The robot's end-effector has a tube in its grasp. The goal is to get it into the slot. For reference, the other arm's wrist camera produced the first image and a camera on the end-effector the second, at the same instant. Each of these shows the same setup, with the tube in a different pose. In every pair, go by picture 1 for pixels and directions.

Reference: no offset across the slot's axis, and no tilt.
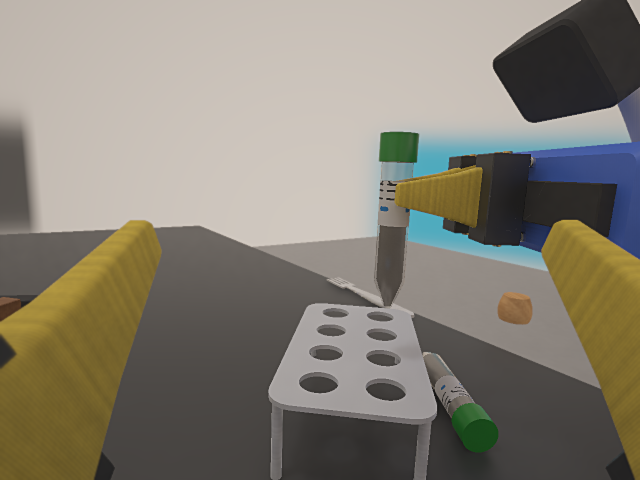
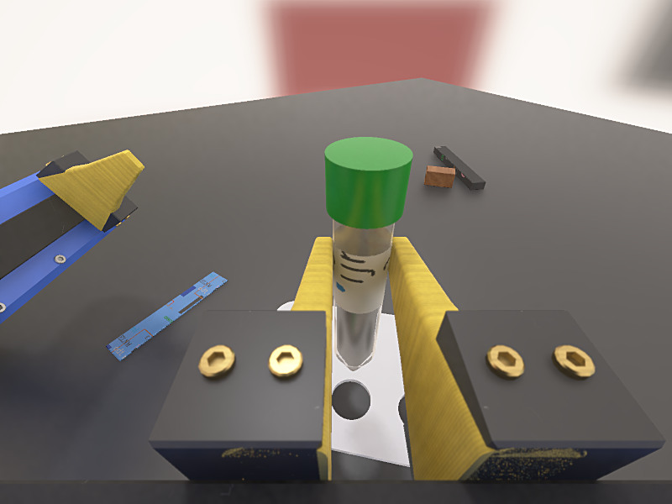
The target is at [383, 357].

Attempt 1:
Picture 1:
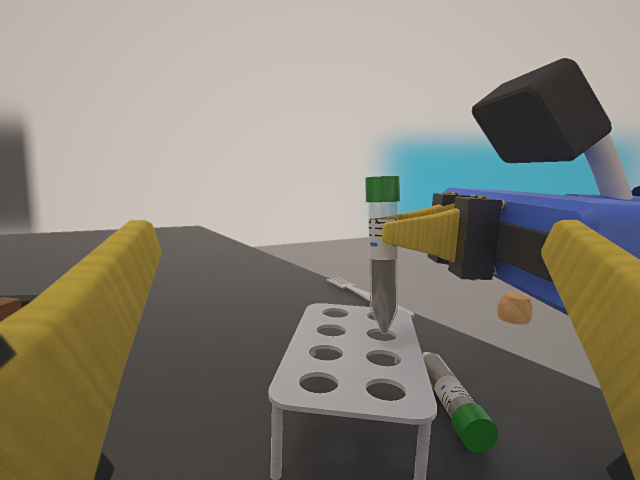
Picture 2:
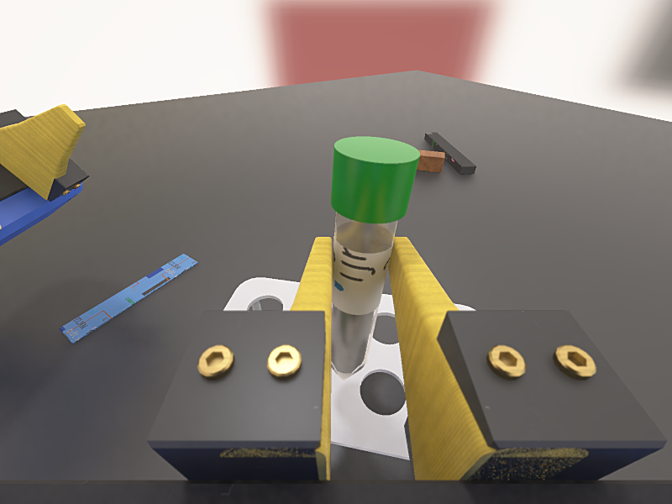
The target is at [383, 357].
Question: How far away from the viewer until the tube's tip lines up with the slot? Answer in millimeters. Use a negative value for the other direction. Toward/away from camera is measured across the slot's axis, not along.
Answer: -14.9

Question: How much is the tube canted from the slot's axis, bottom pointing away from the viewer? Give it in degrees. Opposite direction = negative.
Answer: -3
